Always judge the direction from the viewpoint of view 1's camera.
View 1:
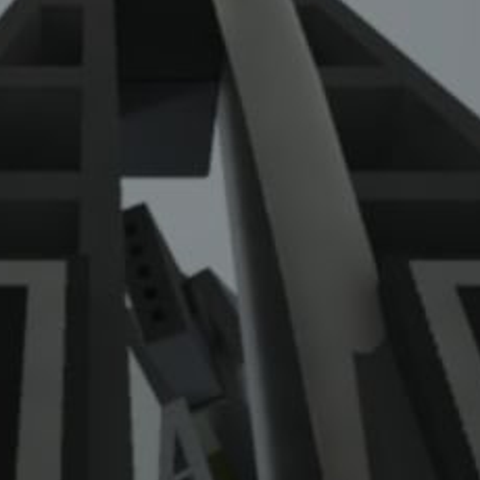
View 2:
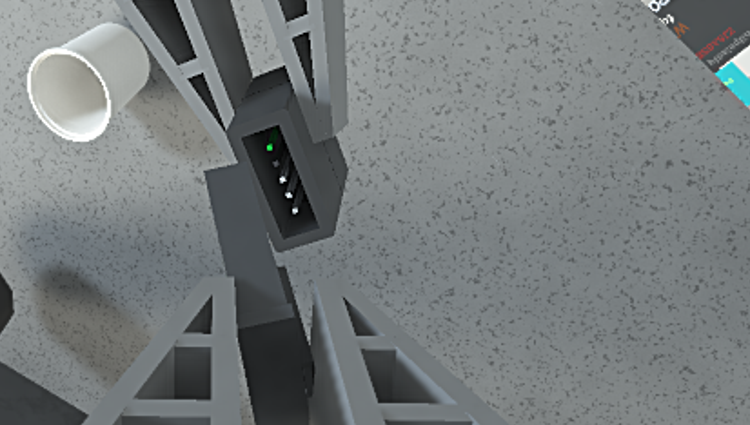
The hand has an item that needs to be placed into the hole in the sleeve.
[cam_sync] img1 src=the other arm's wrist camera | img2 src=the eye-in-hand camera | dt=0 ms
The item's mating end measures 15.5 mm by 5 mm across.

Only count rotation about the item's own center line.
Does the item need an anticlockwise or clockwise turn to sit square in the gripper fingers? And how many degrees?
11 degrees anticlockwise
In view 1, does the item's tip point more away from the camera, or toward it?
Toward
